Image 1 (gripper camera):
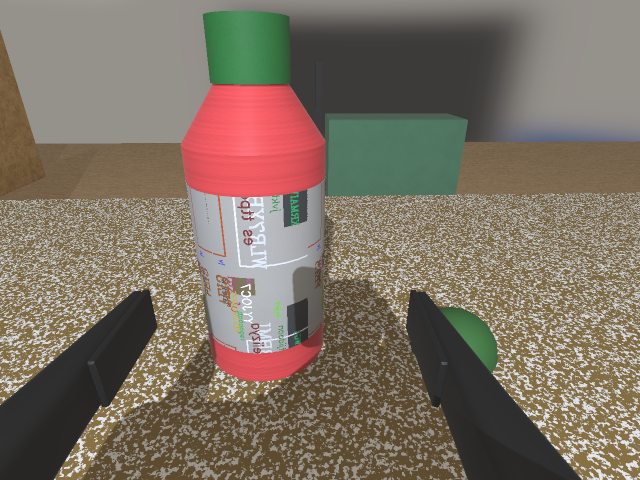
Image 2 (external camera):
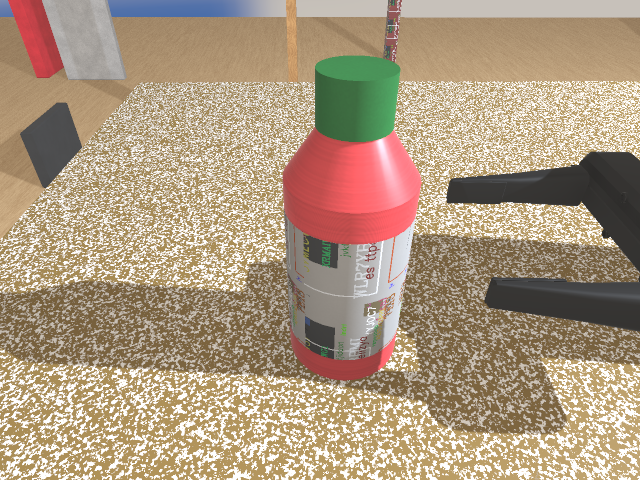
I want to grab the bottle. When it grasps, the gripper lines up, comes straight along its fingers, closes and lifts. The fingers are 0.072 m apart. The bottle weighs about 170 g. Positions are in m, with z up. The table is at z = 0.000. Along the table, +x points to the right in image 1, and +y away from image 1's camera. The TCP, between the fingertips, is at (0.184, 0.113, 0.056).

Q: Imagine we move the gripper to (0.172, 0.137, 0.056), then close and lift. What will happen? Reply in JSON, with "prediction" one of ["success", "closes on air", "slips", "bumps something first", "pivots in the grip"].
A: {"prediction": "closes on air"}

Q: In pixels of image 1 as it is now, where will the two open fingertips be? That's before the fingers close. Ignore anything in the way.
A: (145, 267) and (356, 268)

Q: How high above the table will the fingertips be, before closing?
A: 0.056 m
